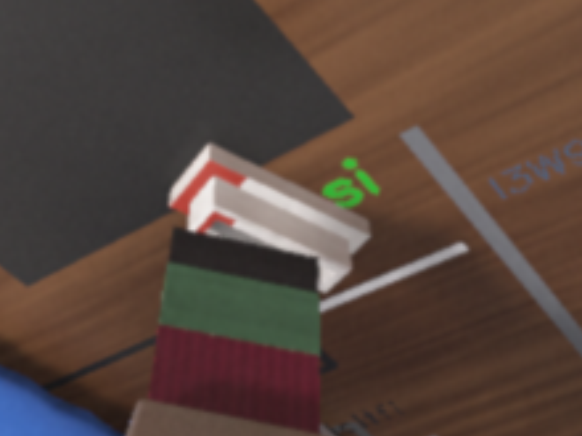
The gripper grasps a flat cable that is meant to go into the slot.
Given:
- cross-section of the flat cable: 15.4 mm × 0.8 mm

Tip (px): (246, 243)
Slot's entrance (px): (271, 252)
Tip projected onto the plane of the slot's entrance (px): (247, 175)
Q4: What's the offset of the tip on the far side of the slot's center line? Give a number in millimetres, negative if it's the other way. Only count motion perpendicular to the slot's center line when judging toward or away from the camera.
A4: -13
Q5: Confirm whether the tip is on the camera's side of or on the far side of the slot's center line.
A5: Camera's side
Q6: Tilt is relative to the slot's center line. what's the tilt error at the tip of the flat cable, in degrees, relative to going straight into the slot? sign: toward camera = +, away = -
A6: +10.8°
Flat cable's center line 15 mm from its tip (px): (235, 396)
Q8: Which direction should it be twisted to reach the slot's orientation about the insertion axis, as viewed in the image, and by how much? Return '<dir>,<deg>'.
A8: clockwise,16.1
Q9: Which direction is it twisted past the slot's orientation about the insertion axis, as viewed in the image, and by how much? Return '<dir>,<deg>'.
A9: counterclockwise,16.1
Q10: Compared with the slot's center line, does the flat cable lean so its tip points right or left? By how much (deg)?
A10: Right, 2.8°
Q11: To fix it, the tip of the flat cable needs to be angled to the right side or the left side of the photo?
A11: It needs to be angled to the left side.
